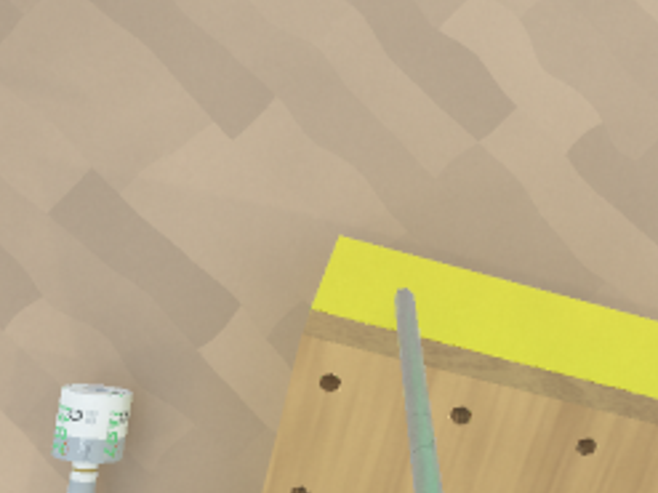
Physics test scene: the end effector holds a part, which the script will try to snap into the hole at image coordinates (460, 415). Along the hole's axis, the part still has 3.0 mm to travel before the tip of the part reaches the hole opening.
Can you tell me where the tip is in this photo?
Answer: (403, 295)

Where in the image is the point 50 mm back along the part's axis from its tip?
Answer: (424, 456)

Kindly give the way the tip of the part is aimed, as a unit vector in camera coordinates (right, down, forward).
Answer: [-0.14, -0.40, 0.91]

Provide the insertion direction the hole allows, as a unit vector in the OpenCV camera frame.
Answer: [-0.02, -0.37, 0.93]

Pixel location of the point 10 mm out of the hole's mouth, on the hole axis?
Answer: (460, 443)

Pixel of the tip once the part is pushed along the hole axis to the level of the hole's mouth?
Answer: (405, 289)

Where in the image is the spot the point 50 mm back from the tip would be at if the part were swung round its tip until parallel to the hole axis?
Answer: (378, 447)

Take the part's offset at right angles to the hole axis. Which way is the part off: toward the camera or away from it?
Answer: Toward the camera, 26.5 mm.

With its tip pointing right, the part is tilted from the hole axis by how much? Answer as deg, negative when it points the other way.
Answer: -7

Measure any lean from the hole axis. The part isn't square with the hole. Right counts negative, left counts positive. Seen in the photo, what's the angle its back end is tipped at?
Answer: -7°

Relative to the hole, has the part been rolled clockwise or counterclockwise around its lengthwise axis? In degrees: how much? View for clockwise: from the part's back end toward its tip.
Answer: Unclear from this view: somewhere between 31° clockwise and 8° counterclockwise. A closer look or another angle would help.

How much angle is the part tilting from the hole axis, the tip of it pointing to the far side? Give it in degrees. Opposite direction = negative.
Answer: -1
